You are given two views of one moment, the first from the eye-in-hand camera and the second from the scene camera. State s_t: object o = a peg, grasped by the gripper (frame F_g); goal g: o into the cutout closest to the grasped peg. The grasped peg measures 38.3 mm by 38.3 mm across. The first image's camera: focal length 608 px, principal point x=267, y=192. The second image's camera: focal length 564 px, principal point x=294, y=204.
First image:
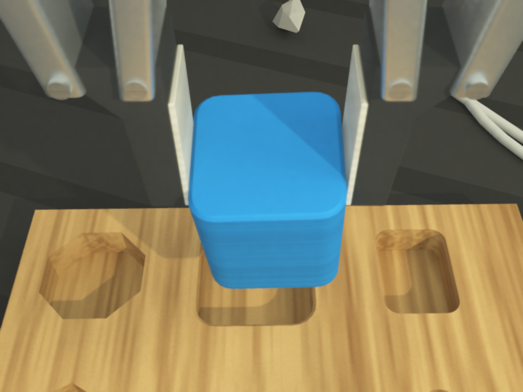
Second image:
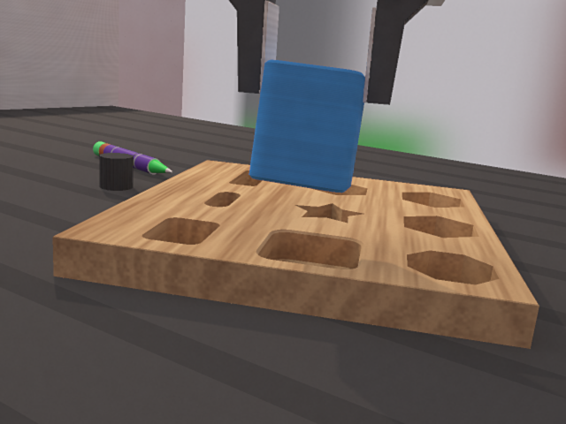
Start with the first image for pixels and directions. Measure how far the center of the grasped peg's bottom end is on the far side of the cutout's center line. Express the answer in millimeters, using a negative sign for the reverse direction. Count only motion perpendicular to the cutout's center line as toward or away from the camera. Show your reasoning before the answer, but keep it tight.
The first image: bottom at x=274, y=231, cutout at x=254, y=271
The second image: bottom at x=301, y=183, cutout at x=312, y=247
Let g be the gap along the axis, d the offset away from the first image's camera, and s the offset to the right in the first image
s ≈ 6.9 mm
In the first image it looks 11.9 mm out along the axis: 0.52 g + 0.85 d - 0.03 s = 11.9
In the second image it looks 25.4 mm out along the axis: 0.95 g - 0.32 d + 0.03 s = 25.4
Solving: g = 26.0 mm, d = -1.6 mm
=> -1.6
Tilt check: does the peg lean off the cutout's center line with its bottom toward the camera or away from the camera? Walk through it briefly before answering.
Bottom at x=274, y=231
30 mm back along its center line: x=269, y=181
If it were straight, that would be at x=274, y=168
The difference has a component of 12.2 px toward the camera
At about 2.8 px/mm, that's 12.2 / 2.8 = 4.4 mm
Its top leans asin(4.4 / 30) = 8° that way, so its bottom points away from the camera
=> away
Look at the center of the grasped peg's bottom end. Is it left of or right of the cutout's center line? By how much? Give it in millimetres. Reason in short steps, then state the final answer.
Bottom at x=274, y=231, cutout at x=254, y=271
Gap along the axis ≈ 26.1 mm
Pushed straight in, it lands at x=274, y=275
Its miss has a component of 19.9 px right
Scale that way ≈ 2.89 px/mm
Offset = 19.9 / 2.89 = 6.9 mm
=> right, 6.9 mm
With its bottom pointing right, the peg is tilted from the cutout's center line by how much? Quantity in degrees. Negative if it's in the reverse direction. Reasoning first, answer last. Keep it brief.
Bottom at x=274, y=231
30 mm back along its center line: x=269, y=181
If it were straight, that would be at x=274, y=168
The difference has a component of 5.0 px left
At about 3.68 px/mm, that's 5.0 / 3.68 = 1.4 mm
Its top leans asin(1.4 / 30) = 3° that way, so its bottom points right
=> +3
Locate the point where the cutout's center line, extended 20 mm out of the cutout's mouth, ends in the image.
x=252, y=238
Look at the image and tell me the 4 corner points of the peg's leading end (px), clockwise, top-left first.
x=219, y=184, x=328, y=180, x=335, y=284, x=214, y=287
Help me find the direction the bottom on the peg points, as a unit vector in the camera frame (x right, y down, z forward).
[0.05, 0.51, 0.86]
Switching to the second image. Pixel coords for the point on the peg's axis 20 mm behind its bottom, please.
x=309, y=134
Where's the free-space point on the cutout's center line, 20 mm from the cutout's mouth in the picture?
x=316, y=200
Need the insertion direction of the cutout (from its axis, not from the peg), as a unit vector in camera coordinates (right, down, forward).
[-0.08, 0.96, 0.25]
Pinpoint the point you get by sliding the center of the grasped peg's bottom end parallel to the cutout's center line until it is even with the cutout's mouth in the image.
x=296, y=244
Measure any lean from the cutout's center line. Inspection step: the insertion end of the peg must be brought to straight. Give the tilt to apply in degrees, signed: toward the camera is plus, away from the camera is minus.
-8°
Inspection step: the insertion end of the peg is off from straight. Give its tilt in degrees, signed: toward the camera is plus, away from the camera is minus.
8°
